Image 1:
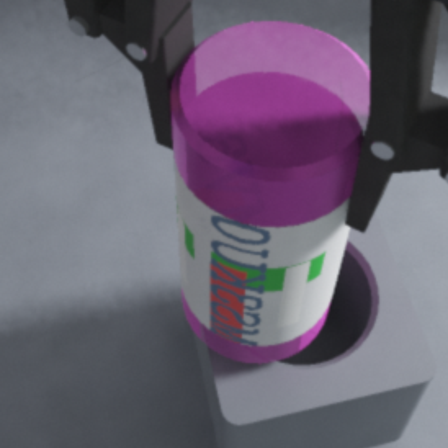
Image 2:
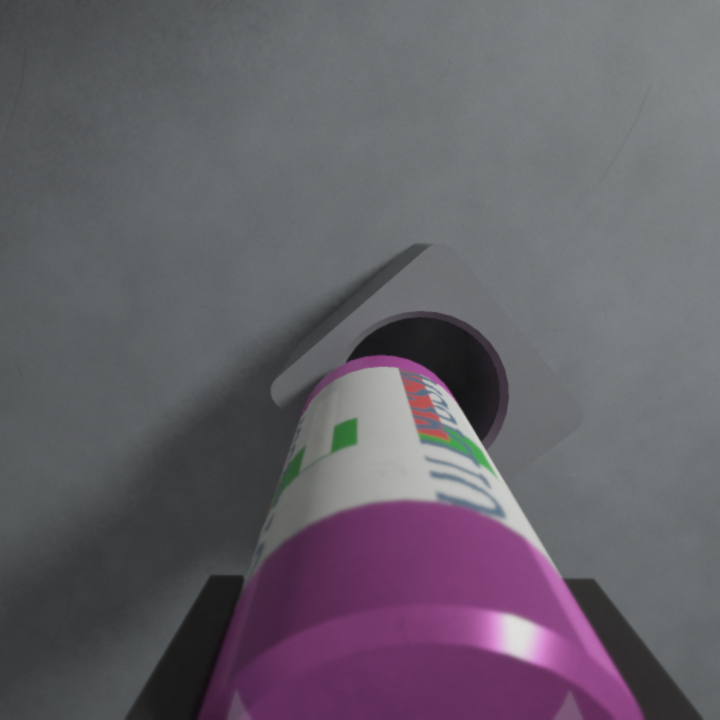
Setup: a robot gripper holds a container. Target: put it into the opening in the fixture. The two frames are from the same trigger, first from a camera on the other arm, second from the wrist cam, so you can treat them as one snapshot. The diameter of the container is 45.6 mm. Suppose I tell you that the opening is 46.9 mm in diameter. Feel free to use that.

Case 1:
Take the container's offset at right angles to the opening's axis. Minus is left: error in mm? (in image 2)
-12.5 mm

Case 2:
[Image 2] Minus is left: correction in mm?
12.5 mm

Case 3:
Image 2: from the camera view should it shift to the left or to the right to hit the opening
to the right

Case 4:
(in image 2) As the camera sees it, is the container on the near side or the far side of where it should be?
the far side

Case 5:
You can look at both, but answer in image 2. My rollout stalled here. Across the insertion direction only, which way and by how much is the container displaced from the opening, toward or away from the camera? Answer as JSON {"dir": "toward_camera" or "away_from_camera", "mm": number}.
{"dir": "away_from_camera", "mm": 6.7}

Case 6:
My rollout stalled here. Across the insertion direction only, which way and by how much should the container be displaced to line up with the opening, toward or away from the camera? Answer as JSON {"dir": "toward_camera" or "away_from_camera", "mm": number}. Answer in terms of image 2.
{"dir": "toward_camera", "mm": 6.7}
